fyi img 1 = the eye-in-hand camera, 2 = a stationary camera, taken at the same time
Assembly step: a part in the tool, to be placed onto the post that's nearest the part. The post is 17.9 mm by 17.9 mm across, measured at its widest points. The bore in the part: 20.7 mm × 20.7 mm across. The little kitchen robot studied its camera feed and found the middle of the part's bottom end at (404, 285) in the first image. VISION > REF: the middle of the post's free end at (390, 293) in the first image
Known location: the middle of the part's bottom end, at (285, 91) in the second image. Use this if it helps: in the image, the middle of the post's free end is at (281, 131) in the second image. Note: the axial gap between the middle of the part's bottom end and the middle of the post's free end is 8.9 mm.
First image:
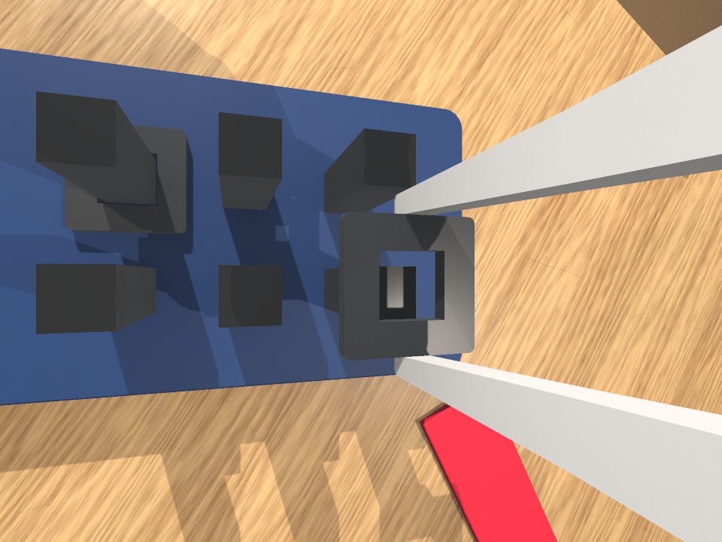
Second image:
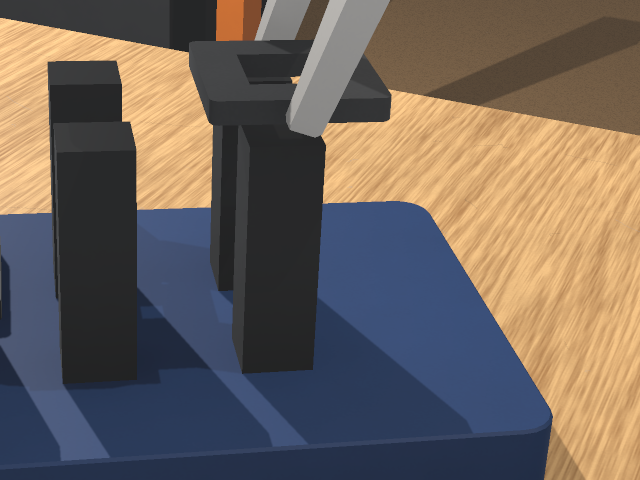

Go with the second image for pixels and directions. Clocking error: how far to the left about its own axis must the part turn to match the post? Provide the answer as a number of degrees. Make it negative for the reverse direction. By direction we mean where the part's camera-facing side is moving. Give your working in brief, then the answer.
Across its leading end, its midline runs from (198, 93) to (371, 90)
Matched to the post, that would run from (198, 93) to (371, 90)
So it's rolled about 0°
So: 0
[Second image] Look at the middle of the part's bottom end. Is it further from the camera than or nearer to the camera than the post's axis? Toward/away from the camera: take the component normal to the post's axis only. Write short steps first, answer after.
The second image: leading end at (285, 91), post at (281, 131)
The first image: leading end at (404, 285), post at (390, 293)
Let g be the gap along the axis, d the offset away from the second image's camera, and s the offset to the right in the second image
s ≈ 0.5 mm
In the second image it looks 9.4 mm out along the axis: 0.93 g + 0.37 d = 9.4
In the first image it looks -3.2 mm across the axis (down is positive): -1.0 d + 0.07 s = -3.2
Solving: g = 8.8 mm, d = 3.2 mm
So: Further
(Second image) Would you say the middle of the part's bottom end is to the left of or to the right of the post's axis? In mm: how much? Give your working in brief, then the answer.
Leading end at (285, 91), post at (281, 131)
Gap along the axis ≈ 8.9 mm
Pushed straight on, it lands at (284, 126)
Its miss has a component of 2.3 px to the right
Scale that way ≈ 4.22 px/mm
Offset = 2.3 / 4.22 = 0.5 mm
So: Right, 0.5 mm
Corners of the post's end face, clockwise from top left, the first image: (364, 266), (415, 266), (415, 320), (364, 322)
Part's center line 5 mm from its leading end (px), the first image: (411, 285)
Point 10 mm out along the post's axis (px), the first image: (402, 295)
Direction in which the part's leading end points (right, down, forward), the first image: [-0.30, 0.00, 0.95]
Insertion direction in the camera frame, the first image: [-0.30, 0.00, 0.95]
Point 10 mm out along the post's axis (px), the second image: (283, 91)
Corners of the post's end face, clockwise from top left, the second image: (238, 118), (311, 117), (326, 145), (249, 147)
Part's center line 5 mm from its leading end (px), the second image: (286, 71)
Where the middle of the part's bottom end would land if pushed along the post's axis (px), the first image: (393, 284)
